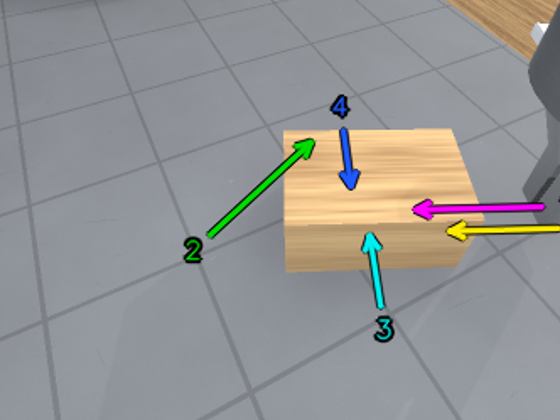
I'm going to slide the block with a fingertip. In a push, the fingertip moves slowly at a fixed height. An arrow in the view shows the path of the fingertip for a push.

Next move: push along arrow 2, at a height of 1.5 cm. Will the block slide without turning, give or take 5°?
No.
